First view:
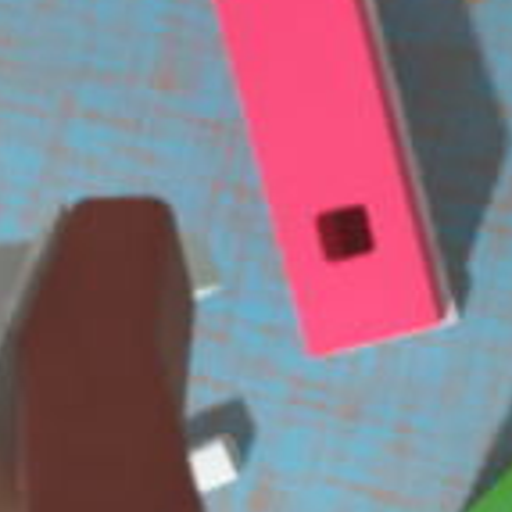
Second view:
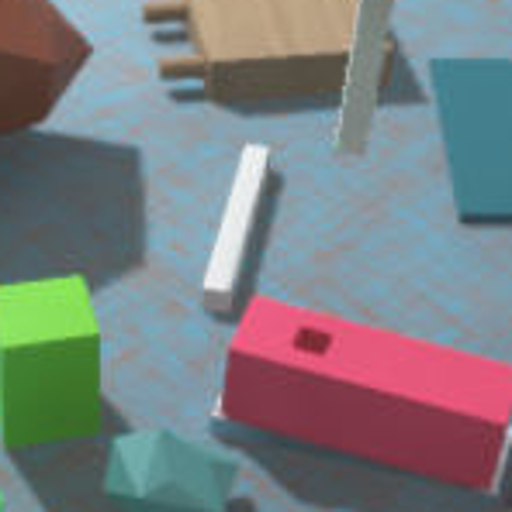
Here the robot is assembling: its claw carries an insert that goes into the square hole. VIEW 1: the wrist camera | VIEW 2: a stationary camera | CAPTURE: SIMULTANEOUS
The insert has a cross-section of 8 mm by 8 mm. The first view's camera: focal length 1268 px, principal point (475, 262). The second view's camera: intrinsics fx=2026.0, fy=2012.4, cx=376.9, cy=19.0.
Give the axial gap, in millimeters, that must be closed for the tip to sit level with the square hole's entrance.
54.3 mm
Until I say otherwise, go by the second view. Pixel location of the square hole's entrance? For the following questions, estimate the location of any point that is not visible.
(313, 340)
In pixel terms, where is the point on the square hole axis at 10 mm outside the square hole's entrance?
(318, 311)
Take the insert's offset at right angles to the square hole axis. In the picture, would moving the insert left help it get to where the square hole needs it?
Yes
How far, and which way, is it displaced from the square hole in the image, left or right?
1.3 mm right
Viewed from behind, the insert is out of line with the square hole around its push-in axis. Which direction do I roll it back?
Clockwise
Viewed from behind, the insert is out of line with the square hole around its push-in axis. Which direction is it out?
Counterclockwise
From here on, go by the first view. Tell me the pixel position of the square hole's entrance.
(345, 231)
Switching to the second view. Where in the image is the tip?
(351, 145)
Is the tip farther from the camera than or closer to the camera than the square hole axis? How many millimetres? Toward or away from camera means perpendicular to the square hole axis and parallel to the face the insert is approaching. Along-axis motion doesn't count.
13.5 mm farther
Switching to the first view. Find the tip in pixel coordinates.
(186, 270)
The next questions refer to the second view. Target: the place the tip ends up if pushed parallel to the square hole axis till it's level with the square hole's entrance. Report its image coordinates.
(323, 309)
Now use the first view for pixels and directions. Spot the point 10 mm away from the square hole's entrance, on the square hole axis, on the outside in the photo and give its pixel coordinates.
(336, 232)
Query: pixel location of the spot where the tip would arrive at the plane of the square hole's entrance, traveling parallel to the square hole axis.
(270, 256)
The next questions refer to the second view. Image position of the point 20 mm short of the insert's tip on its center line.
(362, 80)
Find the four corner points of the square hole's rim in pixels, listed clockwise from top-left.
(301, 325), (334, 334), (325, 355), (292, 346)
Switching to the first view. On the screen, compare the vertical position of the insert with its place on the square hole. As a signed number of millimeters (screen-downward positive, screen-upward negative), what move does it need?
-4.3 mm
